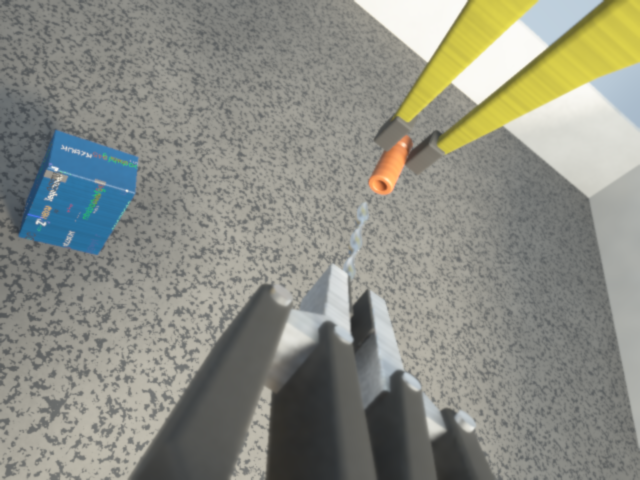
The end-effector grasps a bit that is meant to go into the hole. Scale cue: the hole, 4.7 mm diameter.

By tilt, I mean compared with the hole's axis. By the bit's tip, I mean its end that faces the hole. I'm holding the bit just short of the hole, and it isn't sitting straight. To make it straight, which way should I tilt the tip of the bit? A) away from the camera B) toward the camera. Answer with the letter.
A
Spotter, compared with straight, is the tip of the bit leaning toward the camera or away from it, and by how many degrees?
Toward the camera, 4°
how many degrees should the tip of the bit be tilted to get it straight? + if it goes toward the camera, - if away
-4°
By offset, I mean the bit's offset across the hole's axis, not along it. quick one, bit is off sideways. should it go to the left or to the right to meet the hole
to the right
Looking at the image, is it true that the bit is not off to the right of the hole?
Yes
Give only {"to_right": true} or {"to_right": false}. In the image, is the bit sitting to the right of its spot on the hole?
{"to_right": false}
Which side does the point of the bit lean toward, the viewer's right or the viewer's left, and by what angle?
The viewer's left, 10°
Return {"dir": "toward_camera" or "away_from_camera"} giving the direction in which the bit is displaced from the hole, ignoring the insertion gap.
{"dir": "toward_camera"}
